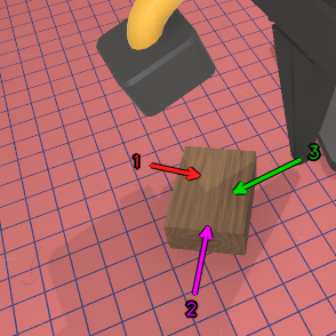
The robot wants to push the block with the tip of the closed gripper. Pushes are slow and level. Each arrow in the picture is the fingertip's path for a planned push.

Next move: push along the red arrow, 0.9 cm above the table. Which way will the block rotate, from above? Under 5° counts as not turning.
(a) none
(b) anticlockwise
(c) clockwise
c
